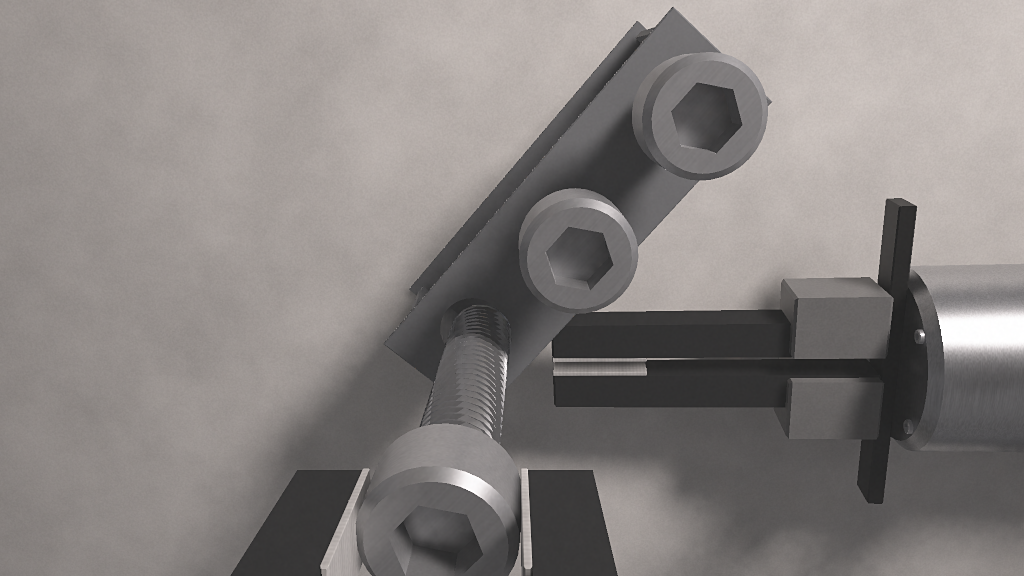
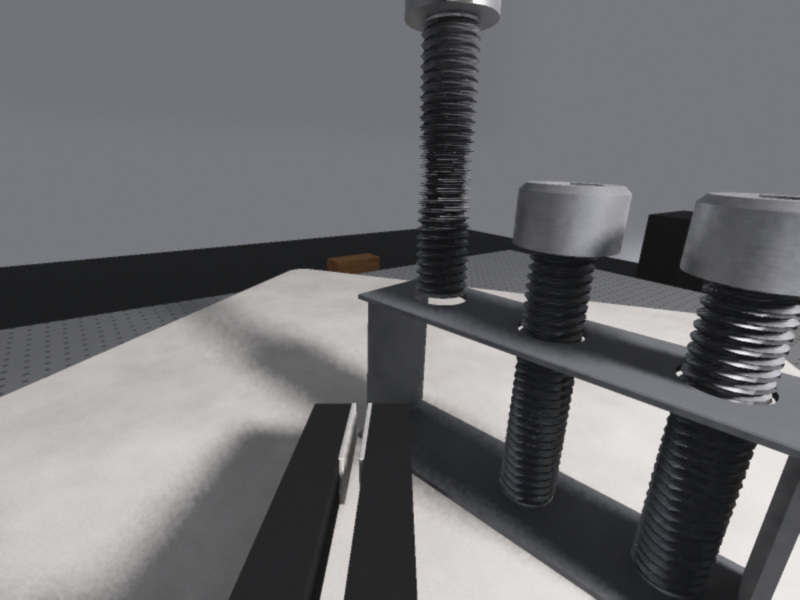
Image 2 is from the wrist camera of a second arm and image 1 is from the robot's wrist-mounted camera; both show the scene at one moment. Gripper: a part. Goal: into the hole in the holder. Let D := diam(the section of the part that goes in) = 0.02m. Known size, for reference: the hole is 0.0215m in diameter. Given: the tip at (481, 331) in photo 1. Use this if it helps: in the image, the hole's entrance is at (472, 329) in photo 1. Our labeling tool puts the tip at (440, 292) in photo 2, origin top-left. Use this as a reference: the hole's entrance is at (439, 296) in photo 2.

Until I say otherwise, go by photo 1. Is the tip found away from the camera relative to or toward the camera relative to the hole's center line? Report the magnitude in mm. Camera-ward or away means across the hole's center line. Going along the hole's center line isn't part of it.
toward, 0.5 mm

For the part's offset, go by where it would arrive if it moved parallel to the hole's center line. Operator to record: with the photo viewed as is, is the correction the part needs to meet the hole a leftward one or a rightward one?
Leftward

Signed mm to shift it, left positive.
3.0 mm

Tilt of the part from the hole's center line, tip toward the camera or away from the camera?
toward

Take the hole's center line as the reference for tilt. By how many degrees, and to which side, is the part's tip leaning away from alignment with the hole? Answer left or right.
2 degrees, right

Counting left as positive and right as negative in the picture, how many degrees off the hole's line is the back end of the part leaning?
2°
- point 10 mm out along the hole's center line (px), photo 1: (471, 339)
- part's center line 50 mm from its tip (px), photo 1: (467, 399)
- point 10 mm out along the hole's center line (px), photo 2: (441, 271)
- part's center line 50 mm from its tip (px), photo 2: (446, 156)
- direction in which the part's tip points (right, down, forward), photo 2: [-0.01, 0.96, 0.28]
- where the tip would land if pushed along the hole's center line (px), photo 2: (440, 298)
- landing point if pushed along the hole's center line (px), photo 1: (482, 329)

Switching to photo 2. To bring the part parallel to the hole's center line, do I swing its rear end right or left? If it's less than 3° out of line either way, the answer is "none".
none

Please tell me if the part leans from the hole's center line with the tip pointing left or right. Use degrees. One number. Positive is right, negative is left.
1
